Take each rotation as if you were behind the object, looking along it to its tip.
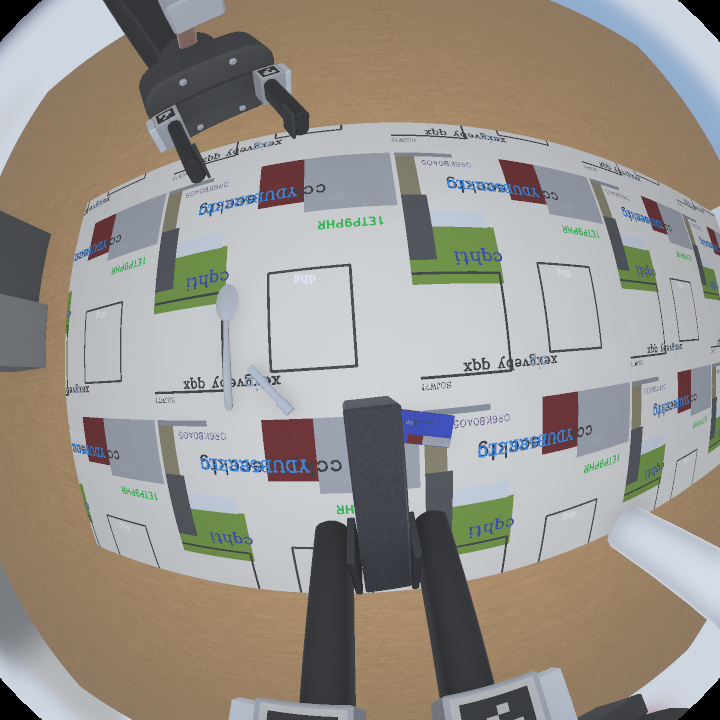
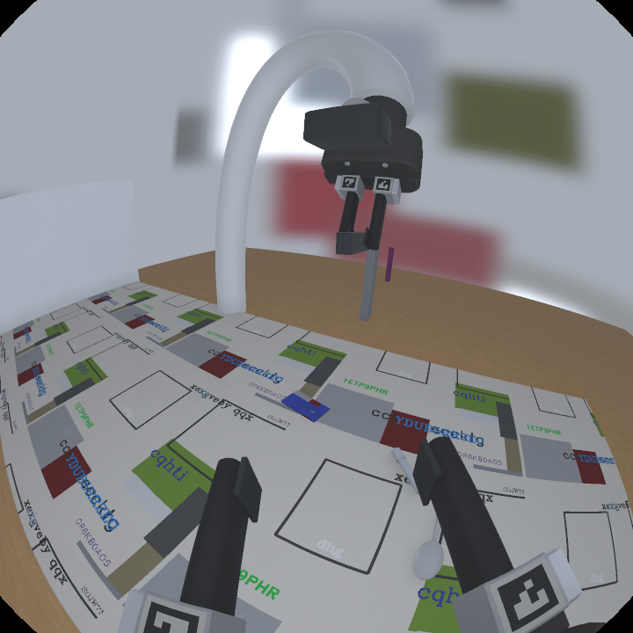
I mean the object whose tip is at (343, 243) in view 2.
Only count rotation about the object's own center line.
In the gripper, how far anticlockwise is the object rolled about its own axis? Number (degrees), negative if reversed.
-5
